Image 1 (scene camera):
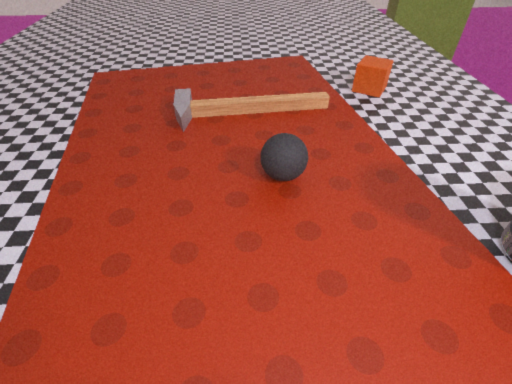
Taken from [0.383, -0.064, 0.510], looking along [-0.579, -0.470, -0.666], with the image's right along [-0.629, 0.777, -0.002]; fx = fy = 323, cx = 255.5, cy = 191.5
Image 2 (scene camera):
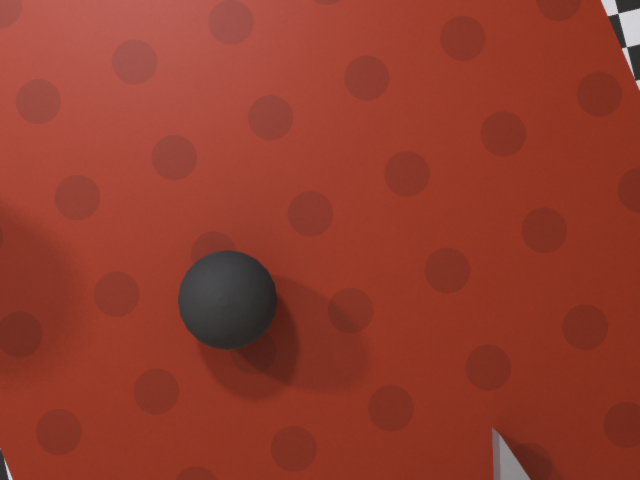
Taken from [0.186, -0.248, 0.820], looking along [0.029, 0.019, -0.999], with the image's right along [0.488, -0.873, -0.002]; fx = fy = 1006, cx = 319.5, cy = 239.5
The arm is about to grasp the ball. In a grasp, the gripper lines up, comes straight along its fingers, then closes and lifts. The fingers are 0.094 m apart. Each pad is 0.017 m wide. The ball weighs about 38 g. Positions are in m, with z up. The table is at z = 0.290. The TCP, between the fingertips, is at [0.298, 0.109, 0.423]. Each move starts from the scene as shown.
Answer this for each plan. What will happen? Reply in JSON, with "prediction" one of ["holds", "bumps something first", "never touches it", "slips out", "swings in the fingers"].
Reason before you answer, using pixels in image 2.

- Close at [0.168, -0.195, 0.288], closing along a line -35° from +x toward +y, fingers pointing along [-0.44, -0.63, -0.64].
Open fingertips: [138, 294] and [298, 216]
Their height above the table: -0.002 m
Way in: a finger hits the table at [114, 275].
Answer: {"prediction": "bumps something first"}

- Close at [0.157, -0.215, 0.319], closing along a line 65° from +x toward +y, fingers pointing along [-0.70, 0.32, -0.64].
Open fingertips: [180, 217] and [291, 369]
Their height above the table: 0.029 m
Way in: clear.
The fingers overlap it by 0.018 m from their tips.
Width at the pads: 0.046 m
Once gripped, the pads press on it about 20° from head-on.
Weight: about 38 g
Center of mass: [227, 299]
The pads can hold that.
Answer: {"prediction": "holds"}

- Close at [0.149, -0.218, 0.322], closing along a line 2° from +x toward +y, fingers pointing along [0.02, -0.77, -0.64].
Open fingertips: [186, 395] and [275, 226]
Their height above the table: 0.032 m
Way in: clear.
The fingers overlap it by 0.023 m from their tips.
Width at the pads: 0.048 m
Once gripped, the pads press on it about 5° from head-on.
Weight: about 38 g
Center of mass: [227, 299]
The pads can hold that.
Answer: {"prediction": "holds"}

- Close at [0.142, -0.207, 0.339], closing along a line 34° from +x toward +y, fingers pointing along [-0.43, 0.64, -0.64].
Open fingertips: [193, 214] and [208, 411]
Their height above the table: 0.049 m
Way in: clear.
The fingers overlap it by 0.011 m from their tips.
They meet a corner or a slope.
That's too steep for friction to hold.
Answer: {"prediction": "slips out"}

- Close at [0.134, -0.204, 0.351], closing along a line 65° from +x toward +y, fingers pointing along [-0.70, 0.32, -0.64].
Open fingertips: [125, 245] and [243, 408]
Their height above the table: 0.061 m
Way in: clear.
Between the pads: nothing. They close 0.009 m to the side of it.
Answer: {"prediction": "never touches it"}
